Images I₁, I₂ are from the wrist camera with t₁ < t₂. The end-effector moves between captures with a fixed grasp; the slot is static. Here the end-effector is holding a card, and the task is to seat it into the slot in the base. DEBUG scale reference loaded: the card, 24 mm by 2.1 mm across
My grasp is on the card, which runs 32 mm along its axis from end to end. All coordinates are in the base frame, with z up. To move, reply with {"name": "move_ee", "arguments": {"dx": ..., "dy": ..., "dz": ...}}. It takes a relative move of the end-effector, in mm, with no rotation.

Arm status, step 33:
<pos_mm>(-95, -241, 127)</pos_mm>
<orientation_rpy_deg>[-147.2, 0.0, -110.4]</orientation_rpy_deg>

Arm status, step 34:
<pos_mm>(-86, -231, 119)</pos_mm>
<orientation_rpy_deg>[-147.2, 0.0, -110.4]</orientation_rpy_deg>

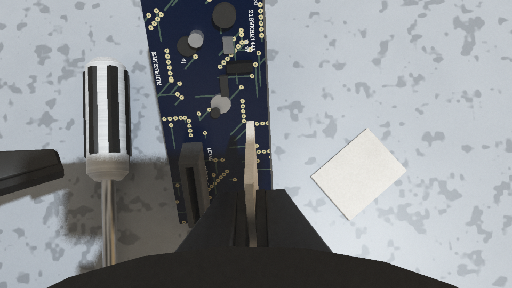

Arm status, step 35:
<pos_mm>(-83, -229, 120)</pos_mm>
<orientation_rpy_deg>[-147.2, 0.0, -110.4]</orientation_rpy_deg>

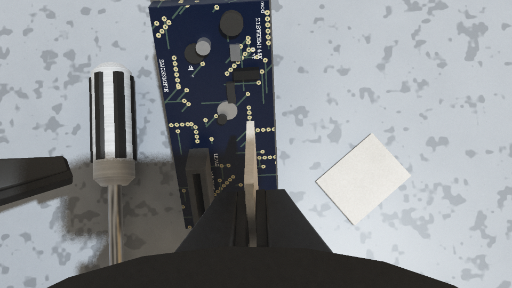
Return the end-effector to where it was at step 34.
{"name": "move_ee", "arguments": {"dx": -3, "dy": -2, "dz": -1}}
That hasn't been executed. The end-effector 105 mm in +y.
{"name": "move_ee", "arguments": {"dx": 0, "dy": 105, "dz": 0}}
